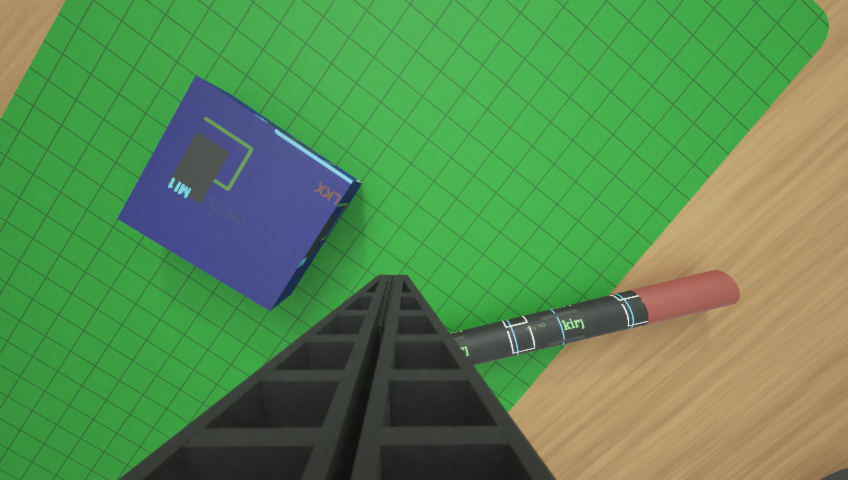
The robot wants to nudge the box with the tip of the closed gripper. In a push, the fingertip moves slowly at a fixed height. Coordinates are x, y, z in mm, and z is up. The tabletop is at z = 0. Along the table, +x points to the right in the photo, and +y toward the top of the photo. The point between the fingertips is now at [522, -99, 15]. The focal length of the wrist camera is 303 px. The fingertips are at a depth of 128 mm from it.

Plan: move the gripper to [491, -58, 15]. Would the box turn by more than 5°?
Yes.

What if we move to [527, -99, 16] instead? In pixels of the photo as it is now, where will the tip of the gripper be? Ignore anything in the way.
[406, 287]
